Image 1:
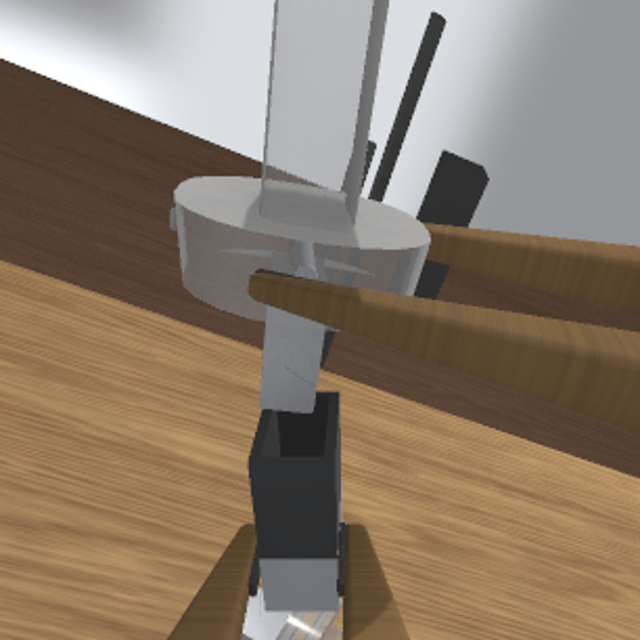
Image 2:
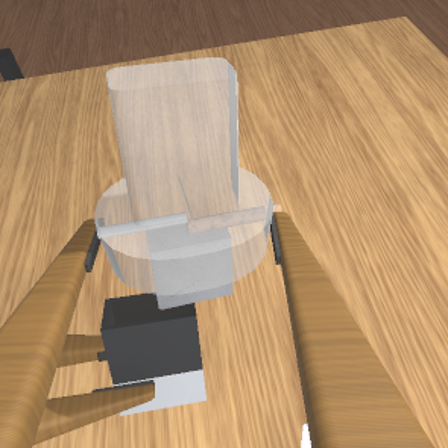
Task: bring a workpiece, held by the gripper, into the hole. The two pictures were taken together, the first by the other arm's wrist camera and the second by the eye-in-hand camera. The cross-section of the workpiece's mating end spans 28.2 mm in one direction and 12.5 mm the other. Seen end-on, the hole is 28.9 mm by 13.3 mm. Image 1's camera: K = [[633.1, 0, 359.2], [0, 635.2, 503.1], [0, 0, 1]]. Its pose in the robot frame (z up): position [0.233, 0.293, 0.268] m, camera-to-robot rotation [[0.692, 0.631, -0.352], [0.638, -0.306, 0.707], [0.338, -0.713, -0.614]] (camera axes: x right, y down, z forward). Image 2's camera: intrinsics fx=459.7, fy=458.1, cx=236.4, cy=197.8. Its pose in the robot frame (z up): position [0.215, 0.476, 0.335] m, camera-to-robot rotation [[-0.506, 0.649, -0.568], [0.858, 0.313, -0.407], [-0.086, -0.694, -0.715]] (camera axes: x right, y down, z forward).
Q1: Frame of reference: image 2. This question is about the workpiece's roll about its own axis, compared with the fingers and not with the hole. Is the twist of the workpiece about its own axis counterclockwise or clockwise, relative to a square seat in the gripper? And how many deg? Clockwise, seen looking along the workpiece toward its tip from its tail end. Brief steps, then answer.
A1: Across its tip, its midline runs from [158, 298] to [227, 283]
Square in the fingers, that would run from [158, 292] to [228, 289]
So it's rolled about 13° counterclockwise
Answer: counterclockwise, 13 degrees
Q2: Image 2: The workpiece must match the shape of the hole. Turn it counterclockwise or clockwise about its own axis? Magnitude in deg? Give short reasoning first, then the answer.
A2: Across its tip, its midline runs from [158, 298] to [227, 283]
Matched to the hole, that would run from [158, 295] to [228, 285]
So it's rolled about 5° counterclockwise
Answer: clockwise, 5 degrees
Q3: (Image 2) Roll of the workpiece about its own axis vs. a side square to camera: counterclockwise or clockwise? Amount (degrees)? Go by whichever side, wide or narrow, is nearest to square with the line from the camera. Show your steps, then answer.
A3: Across its tip, its midline runs from [158, 298] to [227, 283]
Square to the camera, that would run from [158, 295] to [228, 286]
So it's rolled about 7° counterclockwise
Answer: counterclockwise, 7 degrees
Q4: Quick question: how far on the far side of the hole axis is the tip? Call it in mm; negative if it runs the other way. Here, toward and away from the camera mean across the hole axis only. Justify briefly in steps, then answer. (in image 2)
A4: Image 2: tip at [193, 290], hole at [149, 307]
Image 1: tip at [285, 386], hole at [297, 423]
Let g be the gap along the axis, d the offset away from image 2's camera, and s the offset to the right in image 2
s ≈ 17.3 mm
In image 2 it looks 2.5 mm out along the axis: 0.8 g + 0.6 d - 0.04 s = 2.5
In image 1 it looks -2.4 mm across the axis (right is positive): -1.0 d + 0.06 s = -2.4
Solving: g = 1.4 mm, d = 3.4 mm
Answer: 3.4
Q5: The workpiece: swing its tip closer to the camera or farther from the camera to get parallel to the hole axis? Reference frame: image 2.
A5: closer
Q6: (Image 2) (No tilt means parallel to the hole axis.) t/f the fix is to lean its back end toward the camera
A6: false
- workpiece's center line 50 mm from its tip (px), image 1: [310, 162]
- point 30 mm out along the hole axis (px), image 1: [289, 289]
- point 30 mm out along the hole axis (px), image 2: [136, 237]
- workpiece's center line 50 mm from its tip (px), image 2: [182, 181]
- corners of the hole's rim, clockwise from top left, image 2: [110, 302], [186, 290], [189, 312], [107, 325]
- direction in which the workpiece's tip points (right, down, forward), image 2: [0.02, 0.82, 0.57]
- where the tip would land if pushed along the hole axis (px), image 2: [194, 293]
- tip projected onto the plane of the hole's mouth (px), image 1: [286, 390]
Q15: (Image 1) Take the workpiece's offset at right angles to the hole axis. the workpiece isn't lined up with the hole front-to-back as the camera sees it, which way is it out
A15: back, away from the camera
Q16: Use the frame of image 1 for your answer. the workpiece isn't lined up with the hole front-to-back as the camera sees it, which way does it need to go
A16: forward, toward the camera
